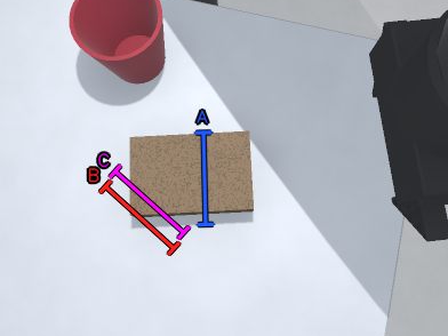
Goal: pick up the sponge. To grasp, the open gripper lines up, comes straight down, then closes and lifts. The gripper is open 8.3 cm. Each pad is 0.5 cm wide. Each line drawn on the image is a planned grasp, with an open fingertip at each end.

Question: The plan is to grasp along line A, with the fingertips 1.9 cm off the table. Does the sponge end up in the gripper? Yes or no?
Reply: Yes
